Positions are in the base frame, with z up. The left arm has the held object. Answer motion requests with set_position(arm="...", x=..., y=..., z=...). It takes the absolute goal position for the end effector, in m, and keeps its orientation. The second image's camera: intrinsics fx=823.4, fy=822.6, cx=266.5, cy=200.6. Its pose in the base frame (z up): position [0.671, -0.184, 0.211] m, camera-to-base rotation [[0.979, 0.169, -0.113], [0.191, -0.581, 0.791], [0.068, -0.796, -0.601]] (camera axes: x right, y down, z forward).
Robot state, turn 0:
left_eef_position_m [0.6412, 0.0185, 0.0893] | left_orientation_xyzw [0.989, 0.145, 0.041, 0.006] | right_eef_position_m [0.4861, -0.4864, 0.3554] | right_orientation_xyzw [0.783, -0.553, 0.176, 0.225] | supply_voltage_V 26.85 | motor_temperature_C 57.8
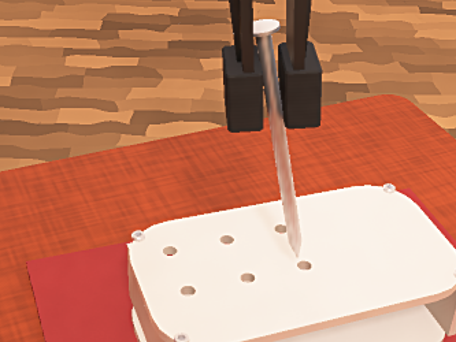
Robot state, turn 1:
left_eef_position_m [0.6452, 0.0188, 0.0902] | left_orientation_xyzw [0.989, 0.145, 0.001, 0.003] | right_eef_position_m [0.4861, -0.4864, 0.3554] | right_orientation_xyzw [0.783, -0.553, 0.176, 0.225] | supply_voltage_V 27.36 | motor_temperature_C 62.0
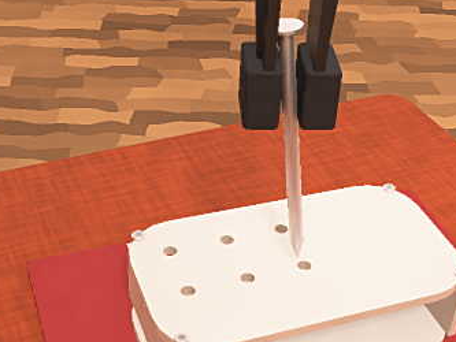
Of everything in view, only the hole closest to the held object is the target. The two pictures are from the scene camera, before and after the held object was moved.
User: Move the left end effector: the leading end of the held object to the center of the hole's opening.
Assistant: set_position(arm="left", x=0.6475, y=0.0214, z=0.0850)

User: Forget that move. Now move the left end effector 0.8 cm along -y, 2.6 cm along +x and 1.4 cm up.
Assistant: set_position(arm="left", x=0.6712, y=0.0108, z=0.1042)
